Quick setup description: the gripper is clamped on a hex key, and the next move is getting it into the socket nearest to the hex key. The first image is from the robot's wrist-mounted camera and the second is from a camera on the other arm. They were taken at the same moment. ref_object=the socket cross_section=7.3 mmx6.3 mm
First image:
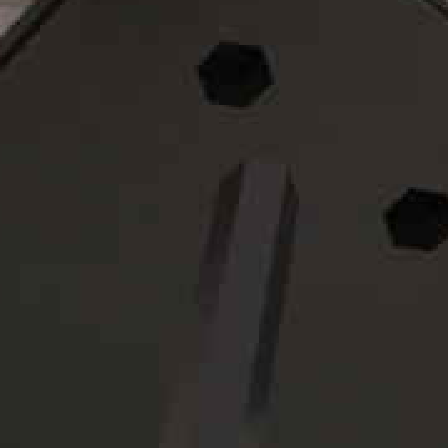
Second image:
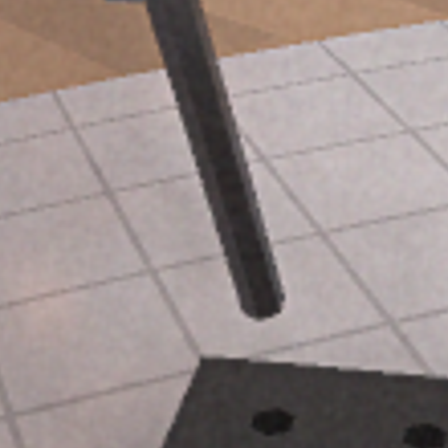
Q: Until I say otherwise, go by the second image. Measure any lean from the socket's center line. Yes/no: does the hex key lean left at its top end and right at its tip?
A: yes

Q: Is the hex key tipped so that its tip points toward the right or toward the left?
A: Its tip points toward the right.

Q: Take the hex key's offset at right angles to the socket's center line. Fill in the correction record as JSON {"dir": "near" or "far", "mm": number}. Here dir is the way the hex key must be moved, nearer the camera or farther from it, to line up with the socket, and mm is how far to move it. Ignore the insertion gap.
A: {"dir": "far", "mm": 0.7}

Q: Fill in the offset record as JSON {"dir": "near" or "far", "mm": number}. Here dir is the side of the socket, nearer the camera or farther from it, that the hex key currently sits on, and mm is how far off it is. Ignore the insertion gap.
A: {"dir": "near", "mm": 0.7}

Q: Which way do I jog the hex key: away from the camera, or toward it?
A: away

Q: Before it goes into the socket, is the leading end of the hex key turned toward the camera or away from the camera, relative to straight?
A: away
